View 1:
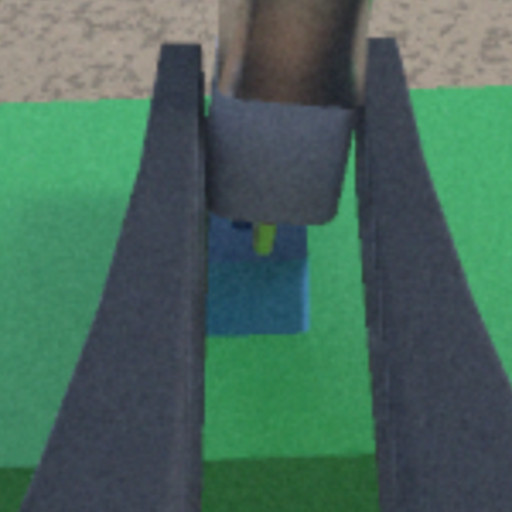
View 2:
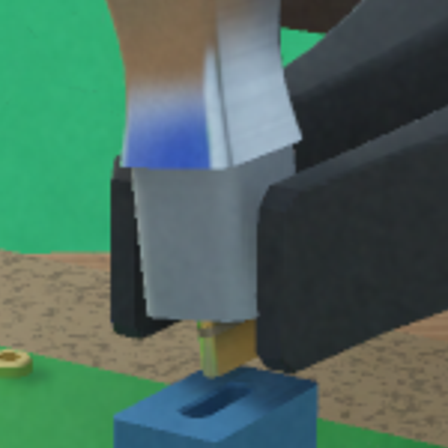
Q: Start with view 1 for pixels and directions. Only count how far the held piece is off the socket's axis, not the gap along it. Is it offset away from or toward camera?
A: Toward
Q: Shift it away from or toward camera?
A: Away
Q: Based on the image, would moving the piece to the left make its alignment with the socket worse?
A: No
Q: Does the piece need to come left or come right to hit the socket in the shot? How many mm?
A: Left, 2 mm
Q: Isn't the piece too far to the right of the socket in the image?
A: Yes
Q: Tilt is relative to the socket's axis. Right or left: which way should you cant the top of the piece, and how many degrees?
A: Left, 8.2 degrees
